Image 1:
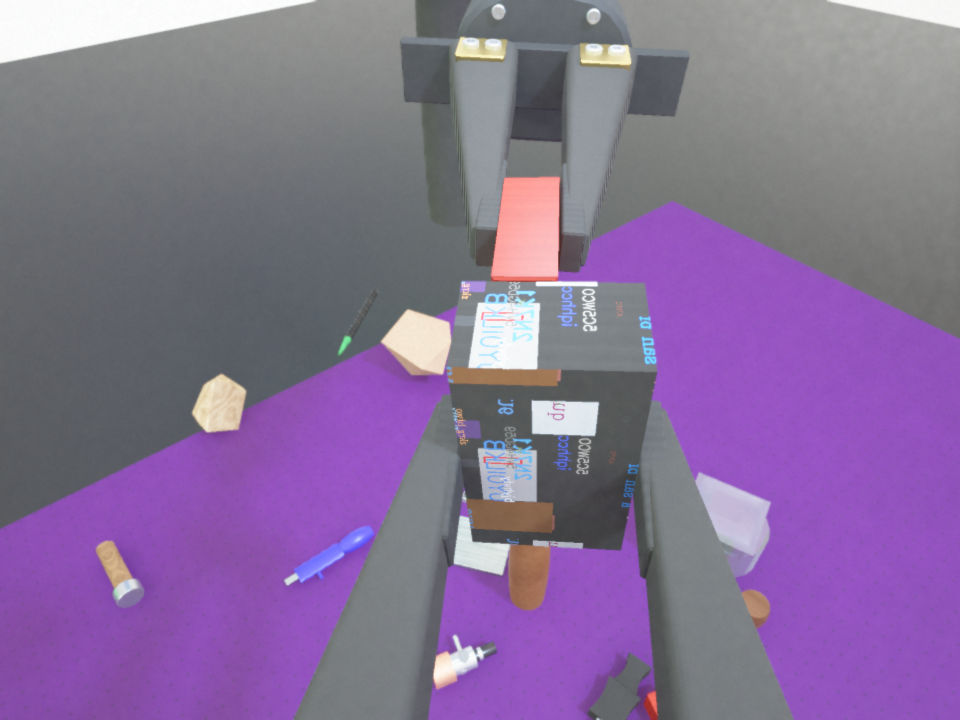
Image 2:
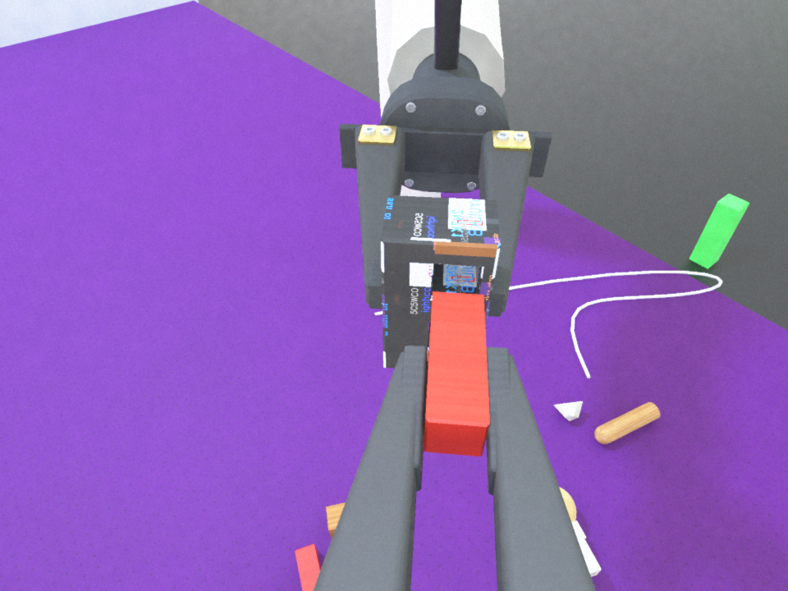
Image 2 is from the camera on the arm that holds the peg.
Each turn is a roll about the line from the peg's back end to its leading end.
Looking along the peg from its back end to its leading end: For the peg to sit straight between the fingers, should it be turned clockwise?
no
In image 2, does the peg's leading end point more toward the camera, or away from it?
away
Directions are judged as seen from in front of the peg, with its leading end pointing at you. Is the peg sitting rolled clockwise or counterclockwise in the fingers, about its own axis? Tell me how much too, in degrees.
counterclockwise, 4°
